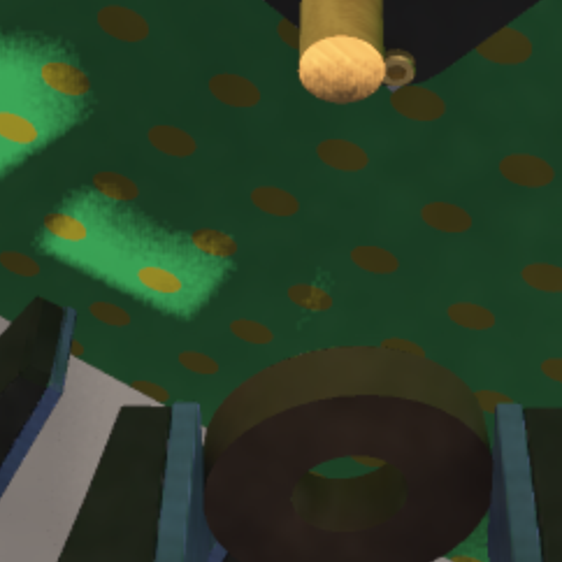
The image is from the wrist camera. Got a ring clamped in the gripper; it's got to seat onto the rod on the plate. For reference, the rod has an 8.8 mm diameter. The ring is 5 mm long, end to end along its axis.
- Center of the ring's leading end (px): (344, 441)
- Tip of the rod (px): (341, 70)
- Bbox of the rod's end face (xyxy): [299, 36, 384, 102]
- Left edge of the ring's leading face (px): (203, 452)
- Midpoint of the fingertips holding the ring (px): (347, 471)
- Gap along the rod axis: 35.6 mm
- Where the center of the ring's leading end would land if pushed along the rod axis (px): (343, 130)

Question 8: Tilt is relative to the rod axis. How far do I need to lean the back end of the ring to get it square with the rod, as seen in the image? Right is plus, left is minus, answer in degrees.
-5°

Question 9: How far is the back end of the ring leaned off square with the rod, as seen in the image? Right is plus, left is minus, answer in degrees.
5°

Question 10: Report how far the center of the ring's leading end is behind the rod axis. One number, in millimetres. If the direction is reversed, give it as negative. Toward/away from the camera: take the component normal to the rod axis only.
8.1

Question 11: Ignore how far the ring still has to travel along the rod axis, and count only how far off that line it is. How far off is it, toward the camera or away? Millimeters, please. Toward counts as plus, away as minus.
-8.1 mm
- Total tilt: 5 deg
